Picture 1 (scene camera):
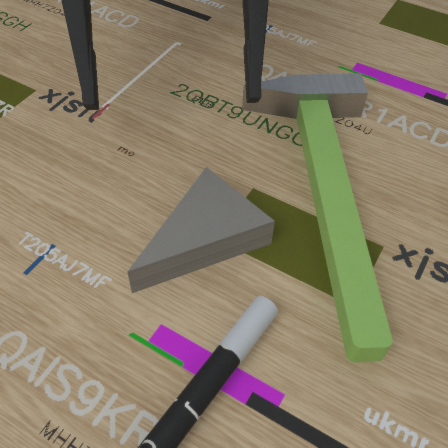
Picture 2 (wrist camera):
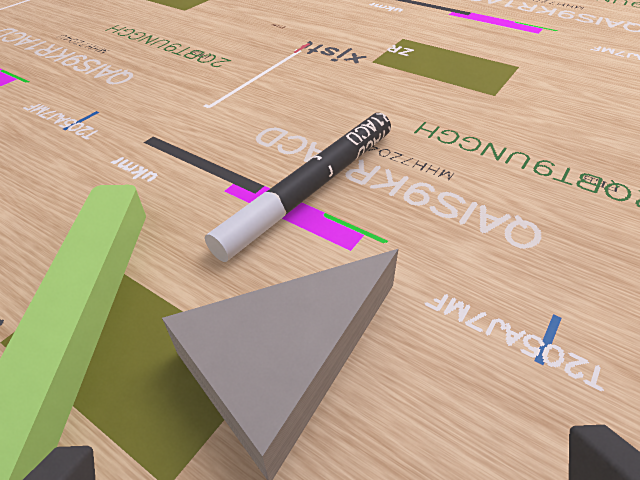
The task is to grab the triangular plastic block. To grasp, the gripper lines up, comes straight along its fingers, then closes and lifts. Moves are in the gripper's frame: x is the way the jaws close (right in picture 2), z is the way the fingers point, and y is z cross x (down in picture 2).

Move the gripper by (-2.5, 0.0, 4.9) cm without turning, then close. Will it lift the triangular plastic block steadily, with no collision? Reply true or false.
false

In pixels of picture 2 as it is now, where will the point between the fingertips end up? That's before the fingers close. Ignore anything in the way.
(247, 385)

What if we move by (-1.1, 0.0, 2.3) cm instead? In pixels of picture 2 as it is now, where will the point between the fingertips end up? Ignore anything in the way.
(288, 423)

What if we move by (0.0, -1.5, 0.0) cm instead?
(331, 404)

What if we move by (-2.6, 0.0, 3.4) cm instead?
(234, 406)

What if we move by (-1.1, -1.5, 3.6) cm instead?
(288, 348)

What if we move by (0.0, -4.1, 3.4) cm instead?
(323, 258)
